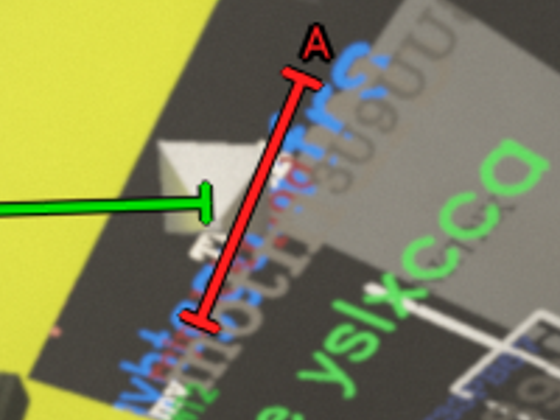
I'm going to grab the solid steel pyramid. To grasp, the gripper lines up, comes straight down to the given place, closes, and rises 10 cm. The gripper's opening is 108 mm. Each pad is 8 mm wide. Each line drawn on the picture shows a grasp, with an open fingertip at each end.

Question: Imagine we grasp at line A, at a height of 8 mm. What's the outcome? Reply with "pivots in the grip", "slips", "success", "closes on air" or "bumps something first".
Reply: slips
